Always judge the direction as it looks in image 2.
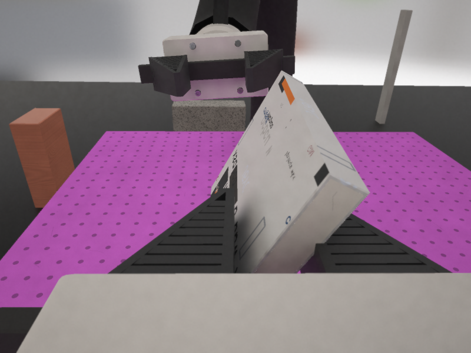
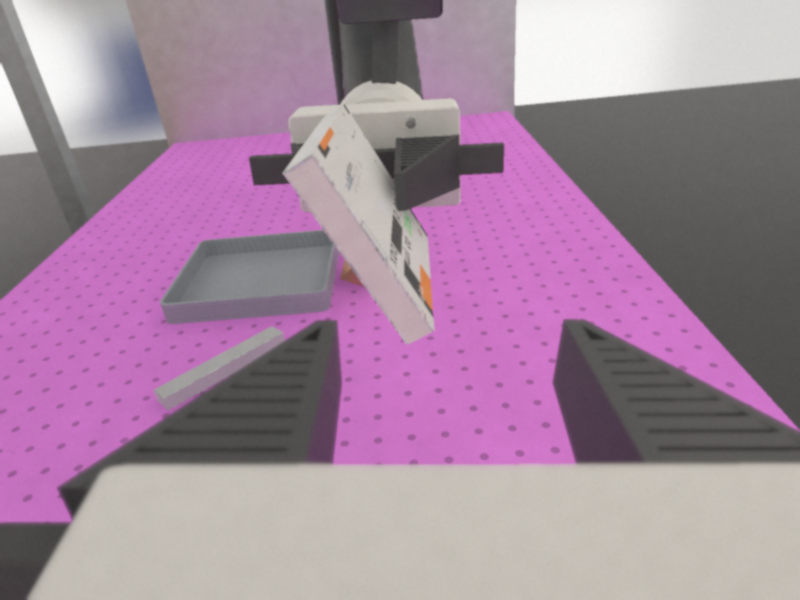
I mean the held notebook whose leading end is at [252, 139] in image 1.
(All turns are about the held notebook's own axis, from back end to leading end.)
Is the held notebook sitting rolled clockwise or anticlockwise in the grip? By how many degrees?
29° anticlockwise
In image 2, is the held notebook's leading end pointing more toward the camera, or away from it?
Toward
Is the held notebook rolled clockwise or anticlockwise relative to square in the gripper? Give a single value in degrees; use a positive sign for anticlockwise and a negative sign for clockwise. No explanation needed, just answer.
29
